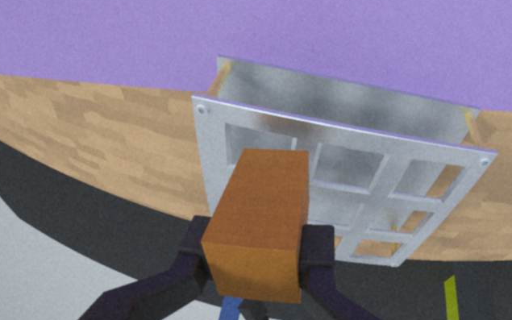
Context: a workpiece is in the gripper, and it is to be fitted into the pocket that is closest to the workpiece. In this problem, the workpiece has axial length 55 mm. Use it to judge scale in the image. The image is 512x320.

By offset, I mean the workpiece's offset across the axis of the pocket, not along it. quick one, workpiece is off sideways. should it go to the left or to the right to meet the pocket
to the left
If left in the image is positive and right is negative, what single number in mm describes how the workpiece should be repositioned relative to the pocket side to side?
+10.9 mm
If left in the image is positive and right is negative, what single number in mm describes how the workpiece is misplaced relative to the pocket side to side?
-10.9 mm
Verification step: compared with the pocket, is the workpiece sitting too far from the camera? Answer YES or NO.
NO
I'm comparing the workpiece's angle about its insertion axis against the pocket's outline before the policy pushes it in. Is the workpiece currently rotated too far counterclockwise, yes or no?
Yes.
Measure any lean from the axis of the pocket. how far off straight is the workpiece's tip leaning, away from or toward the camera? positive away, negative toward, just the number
+18°
